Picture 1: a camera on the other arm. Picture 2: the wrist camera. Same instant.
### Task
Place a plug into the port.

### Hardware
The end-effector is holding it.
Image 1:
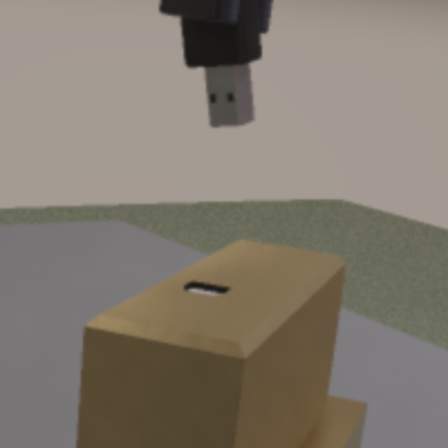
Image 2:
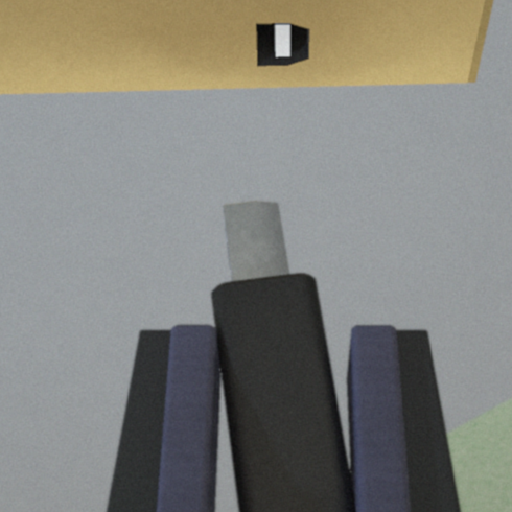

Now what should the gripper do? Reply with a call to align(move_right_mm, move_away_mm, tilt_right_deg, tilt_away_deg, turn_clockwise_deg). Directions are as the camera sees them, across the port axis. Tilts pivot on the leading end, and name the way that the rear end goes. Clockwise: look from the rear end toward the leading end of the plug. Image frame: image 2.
align(5.4, 0.1, -6, -9, 0)

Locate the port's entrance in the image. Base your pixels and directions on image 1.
(205, 288)

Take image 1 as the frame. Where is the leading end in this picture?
(230, 124)

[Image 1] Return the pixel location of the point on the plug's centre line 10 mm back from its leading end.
(225, 73)

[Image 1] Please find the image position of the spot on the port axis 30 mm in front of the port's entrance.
(220, 136)

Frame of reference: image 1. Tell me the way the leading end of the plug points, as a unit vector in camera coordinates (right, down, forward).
[0.11, 0.95, 0.28]

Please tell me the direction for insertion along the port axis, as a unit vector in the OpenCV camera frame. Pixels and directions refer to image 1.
[-0.08, 0.97, 0.24]

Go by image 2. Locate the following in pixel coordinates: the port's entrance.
(283, 44)

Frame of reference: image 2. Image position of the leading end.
(250, 215)

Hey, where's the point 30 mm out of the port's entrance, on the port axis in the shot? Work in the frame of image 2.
(290, 201)

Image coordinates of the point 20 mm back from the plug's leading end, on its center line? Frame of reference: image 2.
(271, 354)

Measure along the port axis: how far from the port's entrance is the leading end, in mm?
32.1 mm

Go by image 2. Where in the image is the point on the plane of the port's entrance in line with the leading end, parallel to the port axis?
(247, 45)

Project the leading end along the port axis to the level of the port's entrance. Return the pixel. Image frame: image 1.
(214, 282)

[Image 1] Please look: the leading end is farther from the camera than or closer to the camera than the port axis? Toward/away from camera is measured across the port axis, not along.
Farther

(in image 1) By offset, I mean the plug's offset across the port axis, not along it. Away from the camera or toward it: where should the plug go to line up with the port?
Toward it
